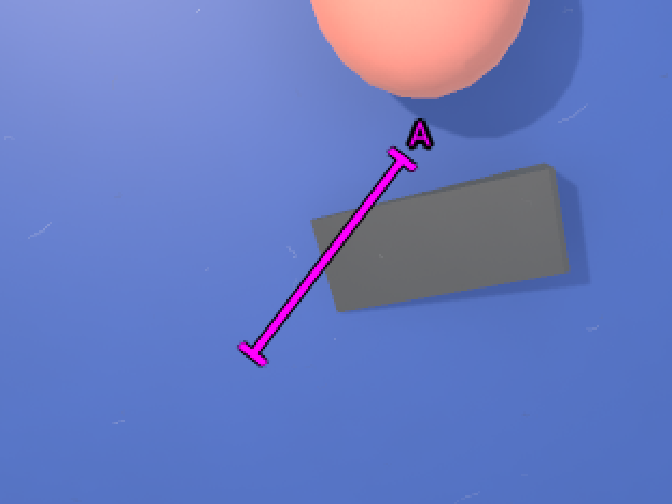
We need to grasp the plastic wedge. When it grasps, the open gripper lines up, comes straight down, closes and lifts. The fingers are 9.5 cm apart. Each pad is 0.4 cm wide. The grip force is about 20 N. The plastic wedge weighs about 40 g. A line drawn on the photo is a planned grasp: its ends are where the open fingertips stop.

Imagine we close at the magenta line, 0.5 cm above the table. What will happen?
A finger catches its edge, and pushes it aside.
